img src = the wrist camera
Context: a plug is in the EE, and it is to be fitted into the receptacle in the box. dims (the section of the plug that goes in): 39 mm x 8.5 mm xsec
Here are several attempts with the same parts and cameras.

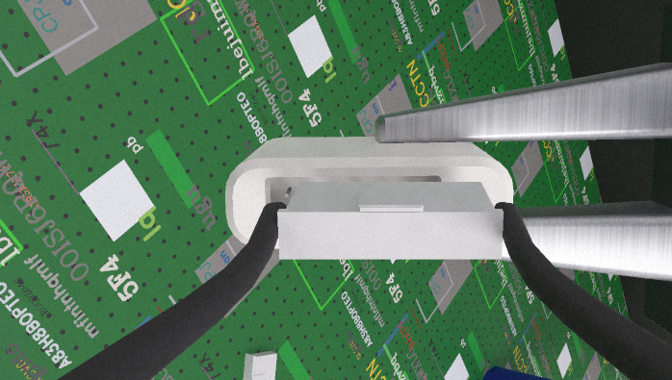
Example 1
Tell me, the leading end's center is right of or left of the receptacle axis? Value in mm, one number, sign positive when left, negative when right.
-8
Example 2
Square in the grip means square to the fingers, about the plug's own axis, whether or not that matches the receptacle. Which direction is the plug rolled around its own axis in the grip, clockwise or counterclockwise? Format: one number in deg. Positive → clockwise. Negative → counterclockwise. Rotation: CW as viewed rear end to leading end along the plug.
0
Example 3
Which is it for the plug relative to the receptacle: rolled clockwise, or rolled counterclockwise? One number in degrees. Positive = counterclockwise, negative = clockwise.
0
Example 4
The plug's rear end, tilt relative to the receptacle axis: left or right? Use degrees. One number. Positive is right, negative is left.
-3
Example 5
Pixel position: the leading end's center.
(390, 200)

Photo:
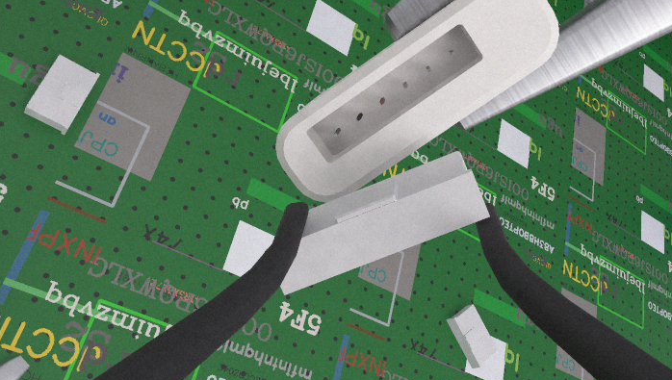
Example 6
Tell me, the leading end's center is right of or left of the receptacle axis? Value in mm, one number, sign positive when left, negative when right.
3
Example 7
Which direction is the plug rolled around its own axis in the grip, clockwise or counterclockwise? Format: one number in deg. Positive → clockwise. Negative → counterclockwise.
-22
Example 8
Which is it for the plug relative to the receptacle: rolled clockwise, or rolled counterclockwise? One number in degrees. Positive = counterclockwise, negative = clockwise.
-12
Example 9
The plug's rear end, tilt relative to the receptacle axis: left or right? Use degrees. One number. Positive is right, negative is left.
-1
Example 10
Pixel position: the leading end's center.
(381, 201)

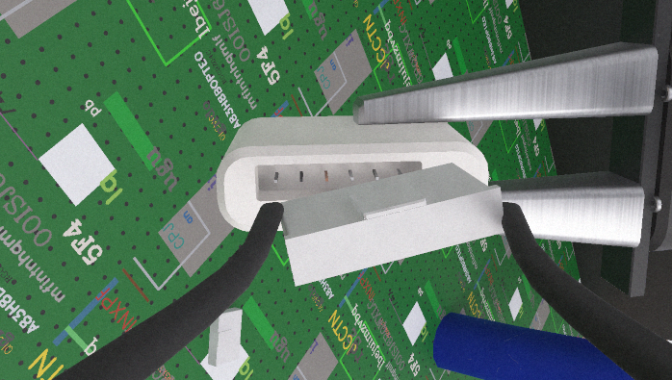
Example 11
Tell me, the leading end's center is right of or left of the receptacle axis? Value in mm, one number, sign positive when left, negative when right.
-6
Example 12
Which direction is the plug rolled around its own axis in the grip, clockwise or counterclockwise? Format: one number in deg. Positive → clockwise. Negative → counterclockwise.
-10
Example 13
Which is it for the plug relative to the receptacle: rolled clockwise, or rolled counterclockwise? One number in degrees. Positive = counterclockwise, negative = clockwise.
10
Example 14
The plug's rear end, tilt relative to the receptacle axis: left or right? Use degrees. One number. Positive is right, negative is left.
8
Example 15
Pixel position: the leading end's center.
(371, 200)

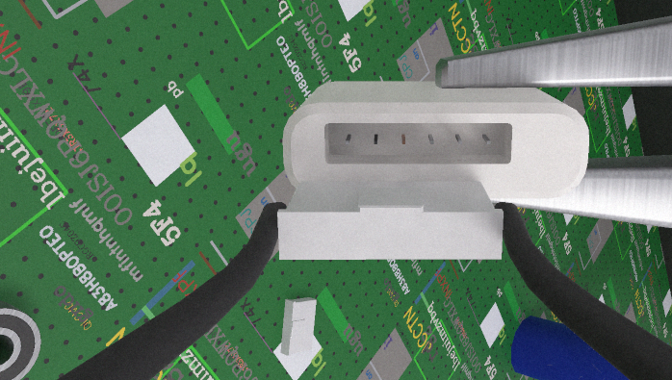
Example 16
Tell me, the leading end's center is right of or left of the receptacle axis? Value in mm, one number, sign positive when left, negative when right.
6
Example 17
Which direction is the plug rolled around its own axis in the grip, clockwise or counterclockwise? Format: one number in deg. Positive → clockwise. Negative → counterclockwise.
0
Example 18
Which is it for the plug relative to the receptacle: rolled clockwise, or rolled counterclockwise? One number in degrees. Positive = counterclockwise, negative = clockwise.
0
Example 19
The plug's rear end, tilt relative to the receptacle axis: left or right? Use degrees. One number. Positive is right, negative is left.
0
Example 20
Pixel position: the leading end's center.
(390, 200)

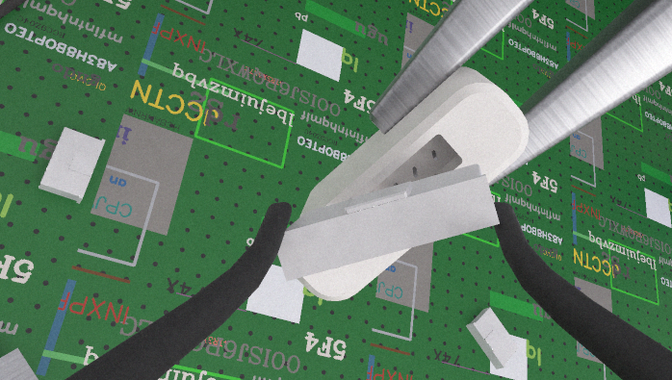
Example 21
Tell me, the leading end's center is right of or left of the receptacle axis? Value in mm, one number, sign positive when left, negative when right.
-2
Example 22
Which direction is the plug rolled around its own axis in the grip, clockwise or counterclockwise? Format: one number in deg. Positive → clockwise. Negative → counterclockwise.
-17
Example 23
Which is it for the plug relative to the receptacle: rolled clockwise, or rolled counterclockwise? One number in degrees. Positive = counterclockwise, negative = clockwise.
-25
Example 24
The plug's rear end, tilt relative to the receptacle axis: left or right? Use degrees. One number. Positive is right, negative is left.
-6
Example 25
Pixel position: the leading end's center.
(396, 206)

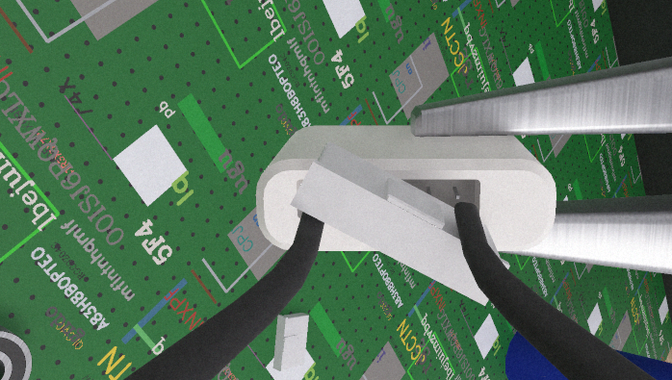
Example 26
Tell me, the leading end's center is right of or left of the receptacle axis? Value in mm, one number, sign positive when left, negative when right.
-2
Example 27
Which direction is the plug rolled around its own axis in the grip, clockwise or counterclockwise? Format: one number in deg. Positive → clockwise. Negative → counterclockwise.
29
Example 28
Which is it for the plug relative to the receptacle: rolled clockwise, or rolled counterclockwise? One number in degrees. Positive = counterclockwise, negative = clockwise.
-29
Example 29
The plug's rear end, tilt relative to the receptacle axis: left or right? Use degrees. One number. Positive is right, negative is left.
0
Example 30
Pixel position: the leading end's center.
(399, 200)
